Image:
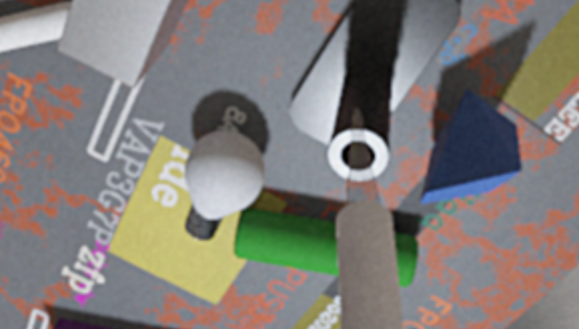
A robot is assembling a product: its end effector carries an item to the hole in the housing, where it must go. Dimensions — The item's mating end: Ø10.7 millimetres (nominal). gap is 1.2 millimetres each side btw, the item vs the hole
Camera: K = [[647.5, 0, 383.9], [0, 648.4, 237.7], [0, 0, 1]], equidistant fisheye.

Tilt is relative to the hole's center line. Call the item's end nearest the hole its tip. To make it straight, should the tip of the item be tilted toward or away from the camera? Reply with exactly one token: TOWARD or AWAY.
AWAY
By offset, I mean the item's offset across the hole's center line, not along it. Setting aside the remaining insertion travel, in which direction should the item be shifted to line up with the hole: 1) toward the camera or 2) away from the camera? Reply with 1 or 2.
2
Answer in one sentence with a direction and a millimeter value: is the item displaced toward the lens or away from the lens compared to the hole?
It is displaced 19 mm toward the lens.
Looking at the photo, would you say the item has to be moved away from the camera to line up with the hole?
Yes
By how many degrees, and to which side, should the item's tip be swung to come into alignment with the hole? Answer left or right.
8 degrees, right
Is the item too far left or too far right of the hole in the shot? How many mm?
Left, 3 mm
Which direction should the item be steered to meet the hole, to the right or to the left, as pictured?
It should be steered to the right.
